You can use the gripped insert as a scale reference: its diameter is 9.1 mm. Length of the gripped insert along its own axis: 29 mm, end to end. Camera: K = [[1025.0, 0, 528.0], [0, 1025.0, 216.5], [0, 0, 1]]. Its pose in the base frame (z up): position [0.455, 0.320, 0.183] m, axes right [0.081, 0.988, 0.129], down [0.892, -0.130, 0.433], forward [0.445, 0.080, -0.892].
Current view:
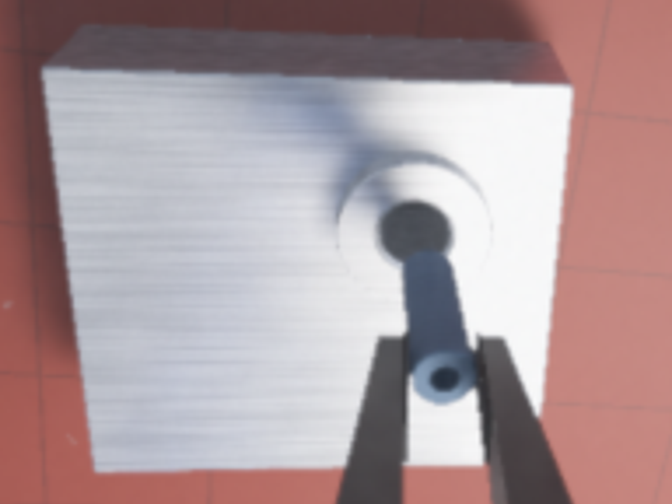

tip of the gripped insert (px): (428, 275)
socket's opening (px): (415, 236)
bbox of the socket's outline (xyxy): [379, 203, 451, 267]
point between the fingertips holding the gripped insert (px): (440, 349)
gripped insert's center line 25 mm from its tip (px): (441, 361)
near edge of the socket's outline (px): (412, 203)
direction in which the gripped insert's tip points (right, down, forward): [-0.16, -0.43, 0.89]
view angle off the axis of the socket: 27°
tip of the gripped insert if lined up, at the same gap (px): (416, 256)
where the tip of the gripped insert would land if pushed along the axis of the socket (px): (426, 254)
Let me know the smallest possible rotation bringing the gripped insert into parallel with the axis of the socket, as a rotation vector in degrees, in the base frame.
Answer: [2, 0, 0]
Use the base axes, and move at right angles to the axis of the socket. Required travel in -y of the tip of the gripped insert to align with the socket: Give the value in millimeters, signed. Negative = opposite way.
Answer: 1
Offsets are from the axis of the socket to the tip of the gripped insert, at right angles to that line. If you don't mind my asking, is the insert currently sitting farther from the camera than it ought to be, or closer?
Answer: farther
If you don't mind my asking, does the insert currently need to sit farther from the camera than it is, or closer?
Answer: closer
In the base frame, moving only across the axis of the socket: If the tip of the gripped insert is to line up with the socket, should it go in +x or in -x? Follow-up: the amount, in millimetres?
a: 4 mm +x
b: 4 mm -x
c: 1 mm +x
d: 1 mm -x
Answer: b
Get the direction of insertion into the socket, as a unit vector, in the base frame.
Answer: [0.00, 0.00, -1.00]
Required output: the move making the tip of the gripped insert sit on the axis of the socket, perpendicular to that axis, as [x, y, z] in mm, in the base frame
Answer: [-3.7, -1.4, 0.0]
